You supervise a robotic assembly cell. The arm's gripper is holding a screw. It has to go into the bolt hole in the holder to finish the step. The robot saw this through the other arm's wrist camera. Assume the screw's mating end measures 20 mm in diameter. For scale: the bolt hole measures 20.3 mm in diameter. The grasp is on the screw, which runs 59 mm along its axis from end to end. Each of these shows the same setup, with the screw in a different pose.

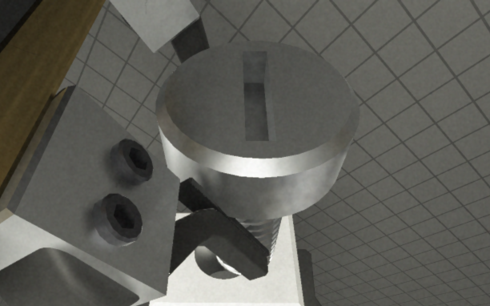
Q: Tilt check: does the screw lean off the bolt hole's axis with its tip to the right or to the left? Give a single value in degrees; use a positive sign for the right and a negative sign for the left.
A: 0

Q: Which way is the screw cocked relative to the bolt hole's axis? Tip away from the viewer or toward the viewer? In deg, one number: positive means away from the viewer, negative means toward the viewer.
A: 3

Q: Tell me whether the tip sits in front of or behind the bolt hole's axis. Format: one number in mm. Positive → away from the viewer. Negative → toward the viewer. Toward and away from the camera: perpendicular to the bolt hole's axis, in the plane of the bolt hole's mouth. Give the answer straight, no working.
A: 0

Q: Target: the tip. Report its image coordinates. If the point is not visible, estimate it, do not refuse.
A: (244, 249)

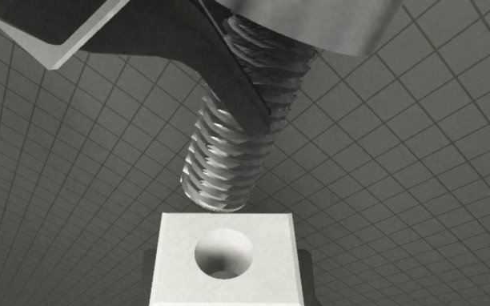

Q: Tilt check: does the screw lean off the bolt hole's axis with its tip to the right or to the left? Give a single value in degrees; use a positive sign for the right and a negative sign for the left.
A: -18

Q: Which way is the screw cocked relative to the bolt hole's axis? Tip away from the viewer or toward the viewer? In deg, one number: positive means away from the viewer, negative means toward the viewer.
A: -8

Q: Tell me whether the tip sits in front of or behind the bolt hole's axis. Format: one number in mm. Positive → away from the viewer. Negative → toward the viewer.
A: 4

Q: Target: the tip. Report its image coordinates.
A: (214, 188)

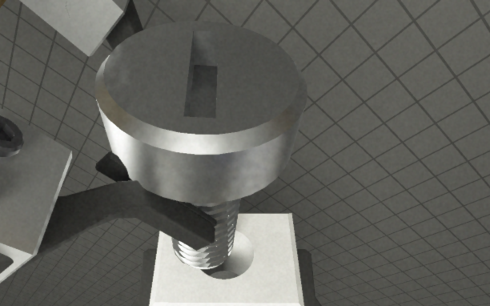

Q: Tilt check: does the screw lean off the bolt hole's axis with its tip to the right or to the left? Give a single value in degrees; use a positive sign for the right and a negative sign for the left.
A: -3

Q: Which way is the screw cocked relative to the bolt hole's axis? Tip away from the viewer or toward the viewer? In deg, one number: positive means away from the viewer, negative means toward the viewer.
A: 2

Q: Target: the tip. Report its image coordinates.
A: (203, 243)

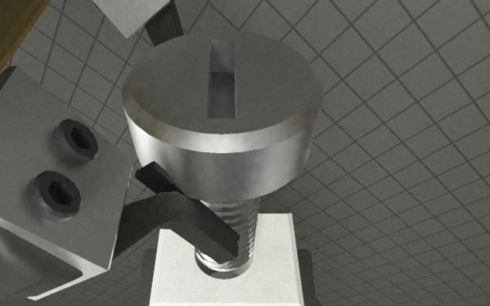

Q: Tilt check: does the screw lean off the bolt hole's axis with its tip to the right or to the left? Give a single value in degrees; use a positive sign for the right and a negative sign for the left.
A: 0

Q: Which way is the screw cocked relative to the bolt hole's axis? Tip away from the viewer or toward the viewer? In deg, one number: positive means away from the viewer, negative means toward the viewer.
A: 0

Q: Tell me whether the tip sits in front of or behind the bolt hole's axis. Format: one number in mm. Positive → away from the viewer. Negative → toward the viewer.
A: 0

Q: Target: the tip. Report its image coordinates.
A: (224, 246)

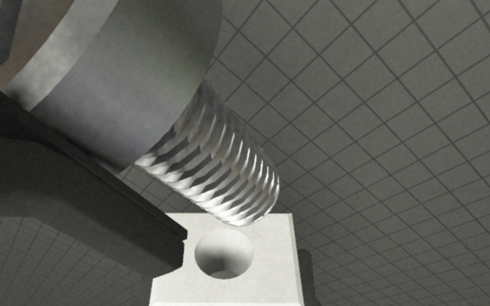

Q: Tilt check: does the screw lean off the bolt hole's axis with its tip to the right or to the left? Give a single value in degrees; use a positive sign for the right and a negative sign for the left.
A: 29

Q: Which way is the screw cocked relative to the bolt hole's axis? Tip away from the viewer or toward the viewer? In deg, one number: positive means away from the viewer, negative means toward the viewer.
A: 16

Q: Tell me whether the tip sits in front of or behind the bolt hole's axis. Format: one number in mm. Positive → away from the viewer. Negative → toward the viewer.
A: -1

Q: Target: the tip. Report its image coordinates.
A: (246, 191)

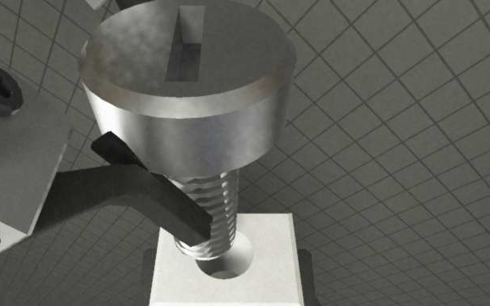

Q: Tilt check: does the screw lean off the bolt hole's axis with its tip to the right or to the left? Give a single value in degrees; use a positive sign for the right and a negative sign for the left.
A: 0

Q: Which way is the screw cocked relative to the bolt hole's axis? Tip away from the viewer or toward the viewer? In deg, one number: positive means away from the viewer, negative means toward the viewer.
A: 0

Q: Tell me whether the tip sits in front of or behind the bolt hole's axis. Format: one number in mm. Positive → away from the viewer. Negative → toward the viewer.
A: 1

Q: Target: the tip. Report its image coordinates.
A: (205, 234)

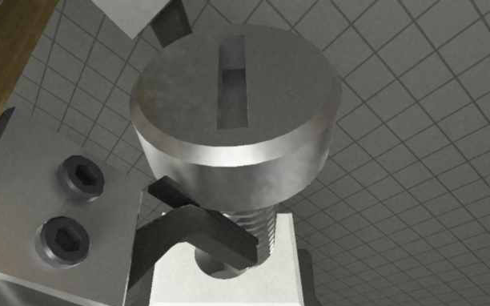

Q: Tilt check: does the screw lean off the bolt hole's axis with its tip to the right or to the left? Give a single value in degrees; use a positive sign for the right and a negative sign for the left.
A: 5

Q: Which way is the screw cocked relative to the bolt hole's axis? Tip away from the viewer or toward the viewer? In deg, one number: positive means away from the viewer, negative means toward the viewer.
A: 4

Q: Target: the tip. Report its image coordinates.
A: (244, 243)

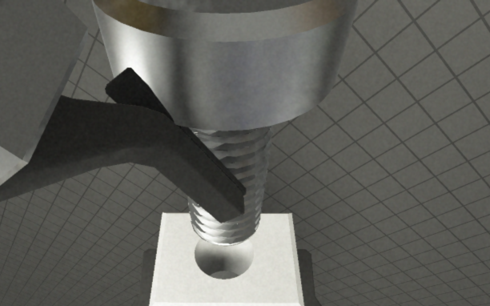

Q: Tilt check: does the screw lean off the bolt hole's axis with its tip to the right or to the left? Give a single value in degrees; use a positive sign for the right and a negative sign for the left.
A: 0

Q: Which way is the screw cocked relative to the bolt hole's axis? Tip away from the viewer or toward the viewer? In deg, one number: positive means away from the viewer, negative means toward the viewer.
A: 0

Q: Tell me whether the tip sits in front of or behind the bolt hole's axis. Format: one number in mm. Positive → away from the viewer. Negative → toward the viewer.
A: -2

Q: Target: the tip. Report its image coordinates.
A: (225, 218)
